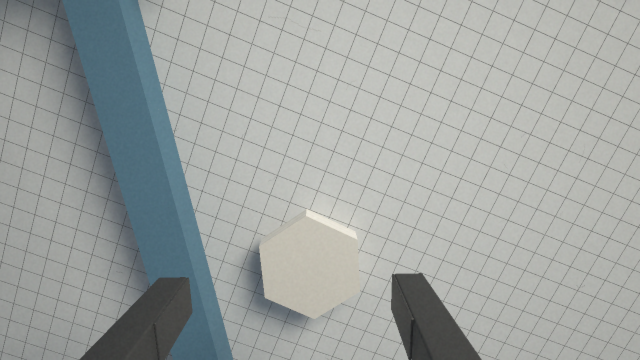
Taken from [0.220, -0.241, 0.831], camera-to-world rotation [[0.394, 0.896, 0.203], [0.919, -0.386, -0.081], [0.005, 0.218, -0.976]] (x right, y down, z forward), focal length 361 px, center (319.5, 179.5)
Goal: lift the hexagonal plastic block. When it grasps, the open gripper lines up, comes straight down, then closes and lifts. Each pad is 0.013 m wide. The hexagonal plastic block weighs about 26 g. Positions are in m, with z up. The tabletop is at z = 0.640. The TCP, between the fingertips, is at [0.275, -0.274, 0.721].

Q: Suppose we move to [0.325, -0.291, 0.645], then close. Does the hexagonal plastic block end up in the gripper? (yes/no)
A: no

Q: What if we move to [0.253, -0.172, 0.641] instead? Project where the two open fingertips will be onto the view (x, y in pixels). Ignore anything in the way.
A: [400, 105] and [530, 103]

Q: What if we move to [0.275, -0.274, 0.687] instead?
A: [218, 252] and [375, 249]

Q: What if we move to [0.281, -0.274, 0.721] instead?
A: [199, 310] and [397, 306]
